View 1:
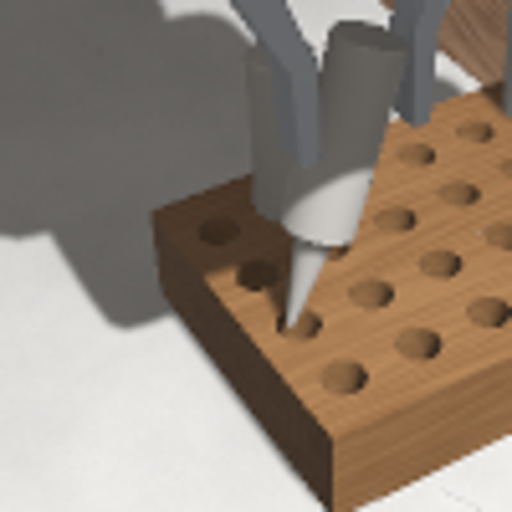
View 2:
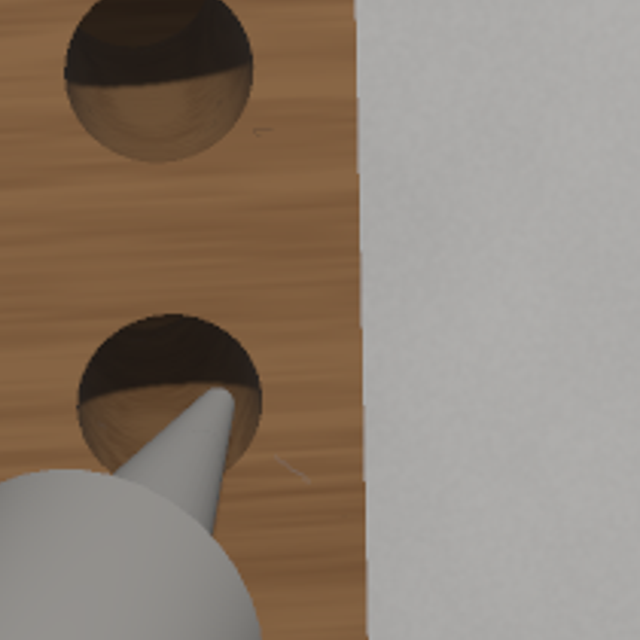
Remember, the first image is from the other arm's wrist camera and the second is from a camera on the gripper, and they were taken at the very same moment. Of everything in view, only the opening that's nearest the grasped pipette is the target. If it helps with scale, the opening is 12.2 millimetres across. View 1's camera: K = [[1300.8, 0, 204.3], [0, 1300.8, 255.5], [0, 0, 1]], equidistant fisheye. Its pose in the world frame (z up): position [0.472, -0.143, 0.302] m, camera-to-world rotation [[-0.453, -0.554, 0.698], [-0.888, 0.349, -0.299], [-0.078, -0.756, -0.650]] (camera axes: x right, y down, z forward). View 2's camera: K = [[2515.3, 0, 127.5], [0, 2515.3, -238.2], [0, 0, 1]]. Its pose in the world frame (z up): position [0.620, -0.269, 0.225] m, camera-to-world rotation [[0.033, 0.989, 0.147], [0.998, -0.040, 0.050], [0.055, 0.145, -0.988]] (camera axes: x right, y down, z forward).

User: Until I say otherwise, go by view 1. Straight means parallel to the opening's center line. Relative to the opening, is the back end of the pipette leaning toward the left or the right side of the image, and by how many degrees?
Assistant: Toward the right side, 16 degrees
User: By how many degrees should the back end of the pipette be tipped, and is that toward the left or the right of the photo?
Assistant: 16°, toward the left.
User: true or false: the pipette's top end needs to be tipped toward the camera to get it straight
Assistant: true
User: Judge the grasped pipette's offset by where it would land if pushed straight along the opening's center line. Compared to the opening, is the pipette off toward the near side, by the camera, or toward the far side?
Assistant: Toward the near side, 2.1 mm.
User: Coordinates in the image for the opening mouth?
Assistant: [298, 324]
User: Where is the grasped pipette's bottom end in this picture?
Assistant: [289, 324]
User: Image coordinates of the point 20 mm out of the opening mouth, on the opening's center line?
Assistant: [296, 266]
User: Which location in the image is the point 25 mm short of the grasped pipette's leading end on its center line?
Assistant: [313, 242]
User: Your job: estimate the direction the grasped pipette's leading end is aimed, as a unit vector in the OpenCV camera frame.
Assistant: [-0.20, 0.84, 0.51]
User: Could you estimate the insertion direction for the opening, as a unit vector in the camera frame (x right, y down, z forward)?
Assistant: [0.08, 0.76, 0.65]
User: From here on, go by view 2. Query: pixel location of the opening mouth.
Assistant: [169, 403]
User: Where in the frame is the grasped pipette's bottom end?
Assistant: [218, 403]
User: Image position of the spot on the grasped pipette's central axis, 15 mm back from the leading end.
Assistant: [159, 508]
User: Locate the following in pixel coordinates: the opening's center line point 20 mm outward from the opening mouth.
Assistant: [194, 540]
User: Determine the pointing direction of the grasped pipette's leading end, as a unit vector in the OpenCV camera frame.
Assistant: [0.26, -0.17, 0.95]
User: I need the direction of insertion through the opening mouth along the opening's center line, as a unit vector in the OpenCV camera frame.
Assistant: [-0.06, -0.15, 0.99]
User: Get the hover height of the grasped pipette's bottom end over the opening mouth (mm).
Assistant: 2.2
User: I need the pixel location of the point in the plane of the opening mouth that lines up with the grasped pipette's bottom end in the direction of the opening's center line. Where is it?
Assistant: [215, 390]
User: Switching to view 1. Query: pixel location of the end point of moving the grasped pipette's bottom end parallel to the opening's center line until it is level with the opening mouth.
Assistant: [289, 330]
